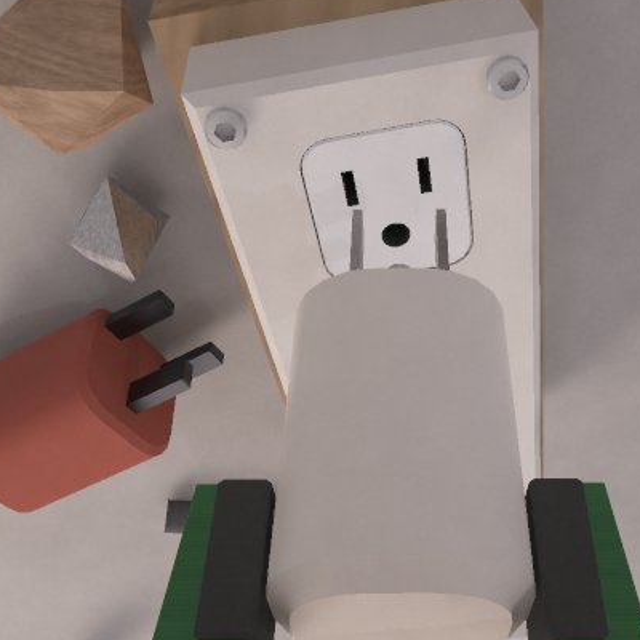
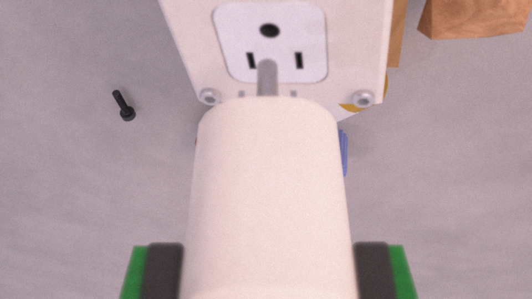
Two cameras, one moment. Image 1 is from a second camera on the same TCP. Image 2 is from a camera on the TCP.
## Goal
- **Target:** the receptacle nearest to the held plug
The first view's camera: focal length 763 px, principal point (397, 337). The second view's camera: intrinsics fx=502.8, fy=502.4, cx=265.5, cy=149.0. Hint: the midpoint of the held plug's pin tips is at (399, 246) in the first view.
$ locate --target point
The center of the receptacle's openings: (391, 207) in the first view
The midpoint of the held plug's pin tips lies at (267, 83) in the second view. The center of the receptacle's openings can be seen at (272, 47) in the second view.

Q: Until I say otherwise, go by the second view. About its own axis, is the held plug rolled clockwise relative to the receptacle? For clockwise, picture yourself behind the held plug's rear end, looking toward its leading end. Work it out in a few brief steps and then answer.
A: Across its leading end, its midline runs from (238, 83) to (296, 83)
Matched to the receptacle, that would run from (238, 86) to (296, 80)
So it's rolled about 7° clockwise
Answer: yes
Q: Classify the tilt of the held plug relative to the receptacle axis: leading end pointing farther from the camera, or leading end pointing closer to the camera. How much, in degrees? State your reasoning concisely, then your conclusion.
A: If it were straight, the held plug would be seen about 52° from end-on
It's seen about 44° from end-on
Its rear end leans 52 - 44 = 8° closer to the camera, so its leading end points farther from the camera
Answer: 8 degrees farther
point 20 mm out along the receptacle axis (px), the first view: (405, 279)
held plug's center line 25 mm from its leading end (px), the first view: (399, 371)
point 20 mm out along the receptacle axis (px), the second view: (263, 111)
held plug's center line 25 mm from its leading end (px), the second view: (267, 166)
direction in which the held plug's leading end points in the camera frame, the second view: [0.00, -0.78, 0.63]
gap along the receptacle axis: 11.5 mm
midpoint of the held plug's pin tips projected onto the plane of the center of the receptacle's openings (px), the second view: (272, 47)
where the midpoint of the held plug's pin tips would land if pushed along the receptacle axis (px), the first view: (391, 207)
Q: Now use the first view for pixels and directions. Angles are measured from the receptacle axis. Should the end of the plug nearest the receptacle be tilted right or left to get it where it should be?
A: left
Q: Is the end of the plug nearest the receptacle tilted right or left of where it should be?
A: right
